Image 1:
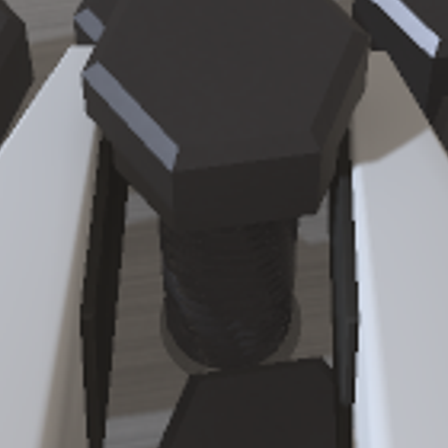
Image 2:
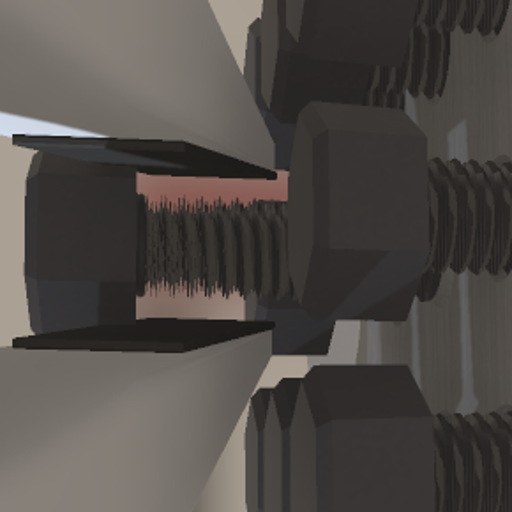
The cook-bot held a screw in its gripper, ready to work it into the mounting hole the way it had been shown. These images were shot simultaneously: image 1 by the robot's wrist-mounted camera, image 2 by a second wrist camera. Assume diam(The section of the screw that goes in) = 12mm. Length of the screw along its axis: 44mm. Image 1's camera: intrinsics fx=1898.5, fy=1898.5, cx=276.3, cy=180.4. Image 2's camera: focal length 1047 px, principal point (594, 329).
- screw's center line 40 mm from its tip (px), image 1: (227, 74)
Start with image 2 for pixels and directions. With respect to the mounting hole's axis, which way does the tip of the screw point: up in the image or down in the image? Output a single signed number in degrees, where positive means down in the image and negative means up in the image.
0
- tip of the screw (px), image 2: (431, 255)
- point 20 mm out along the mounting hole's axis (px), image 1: (229, 215)
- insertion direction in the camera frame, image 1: [-0.02, 0.51, 0.86]
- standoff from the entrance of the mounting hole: 1.2 mm
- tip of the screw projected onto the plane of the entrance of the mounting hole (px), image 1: (229, 321)
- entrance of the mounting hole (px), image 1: (230, 321)
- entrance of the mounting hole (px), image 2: (440, 254)
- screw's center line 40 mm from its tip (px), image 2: (70, 243)
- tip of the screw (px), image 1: (229, 315)
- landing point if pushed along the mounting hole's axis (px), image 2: (440, 255)
